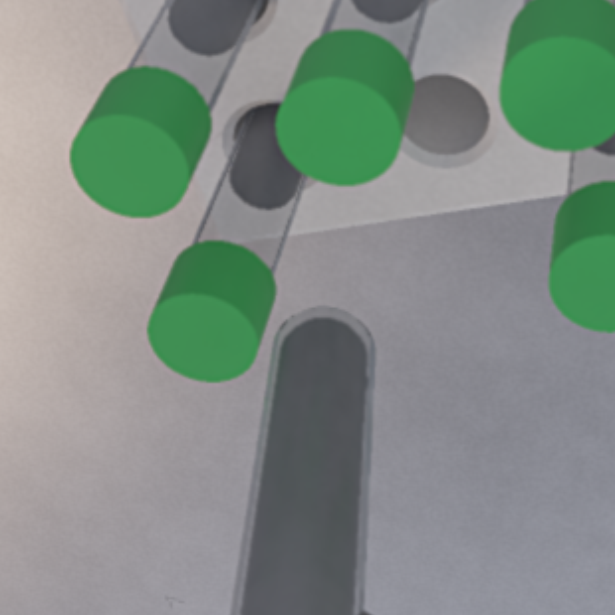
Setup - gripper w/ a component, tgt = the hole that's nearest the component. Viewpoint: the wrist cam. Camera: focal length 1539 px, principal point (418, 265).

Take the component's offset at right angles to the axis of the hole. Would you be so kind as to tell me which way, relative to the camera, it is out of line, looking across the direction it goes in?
Toward the camera
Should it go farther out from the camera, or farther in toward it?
Farther out from the camera, 1.2 mm.
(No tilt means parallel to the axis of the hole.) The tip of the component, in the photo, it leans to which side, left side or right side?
left
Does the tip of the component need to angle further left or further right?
Further right
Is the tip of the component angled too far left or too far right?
Too far left
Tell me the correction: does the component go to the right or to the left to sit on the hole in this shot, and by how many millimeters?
To the right, 5.9 millimeters
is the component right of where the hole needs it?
no
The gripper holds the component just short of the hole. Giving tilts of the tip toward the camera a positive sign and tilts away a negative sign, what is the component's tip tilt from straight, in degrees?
-9°
